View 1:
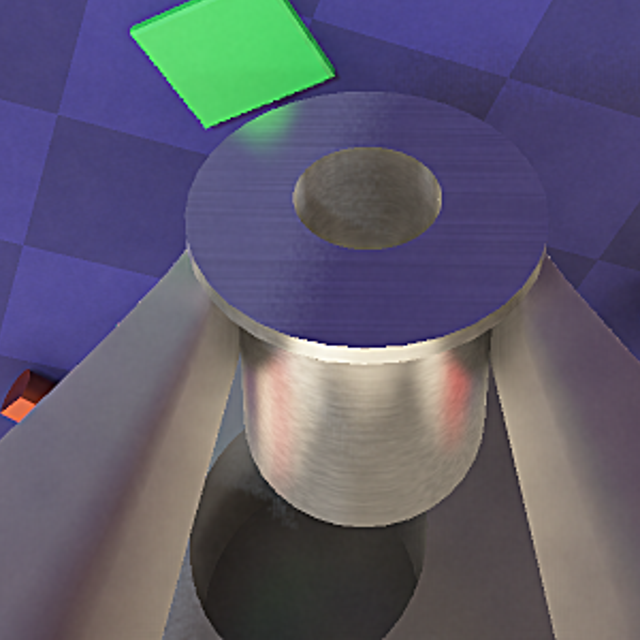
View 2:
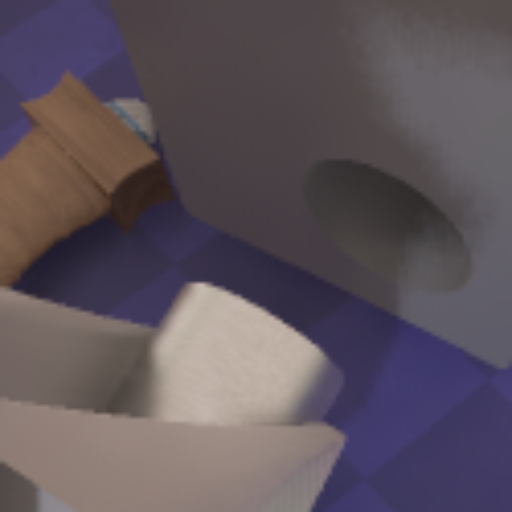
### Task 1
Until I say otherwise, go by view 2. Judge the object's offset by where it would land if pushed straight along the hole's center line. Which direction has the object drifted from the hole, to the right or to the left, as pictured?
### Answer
It has drifted to the left.
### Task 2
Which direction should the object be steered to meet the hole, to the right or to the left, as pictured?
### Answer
It should be steered to the right.
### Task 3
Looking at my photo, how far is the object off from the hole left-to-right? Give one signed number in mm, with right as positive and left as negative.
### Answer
-6.9 mm
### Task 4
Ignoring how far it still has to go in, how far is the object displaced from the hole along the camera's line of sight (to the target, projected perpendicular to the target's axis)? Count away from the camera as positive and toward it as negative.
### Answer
+3.5 mm
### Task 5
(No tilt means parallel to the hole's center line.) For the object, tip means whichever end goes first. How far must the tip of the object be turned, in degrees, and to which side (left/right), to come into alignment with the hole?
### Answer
3 degrees, right
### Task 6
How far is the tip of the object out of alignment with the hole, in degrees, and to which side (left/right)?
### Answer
3 degrees, left
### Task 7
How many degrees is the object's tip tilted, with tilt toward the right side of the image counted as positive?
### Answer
-3°
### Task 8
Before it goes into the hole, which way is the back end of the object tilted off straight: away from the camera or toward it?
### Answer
The back end is tilted 7° away from the camera.
